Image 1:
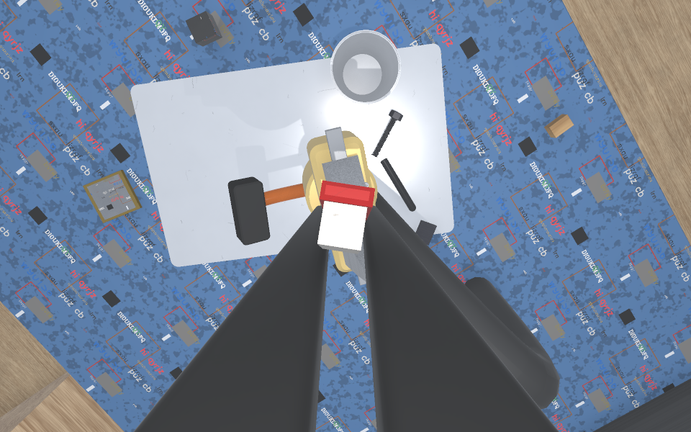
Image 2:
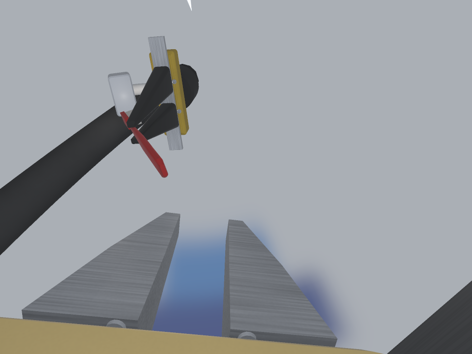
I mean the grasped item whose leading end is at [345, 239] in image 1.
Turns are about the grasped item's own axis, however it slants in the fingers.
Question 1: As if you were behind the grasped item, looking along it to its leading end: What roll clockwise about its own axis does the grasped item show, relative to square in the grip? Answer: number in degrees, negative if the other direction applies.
8.8
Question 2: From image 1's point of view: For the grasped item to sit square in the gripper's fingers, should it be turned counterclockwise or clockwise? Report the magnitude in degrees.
Counterclockwise, 8.8 degrees
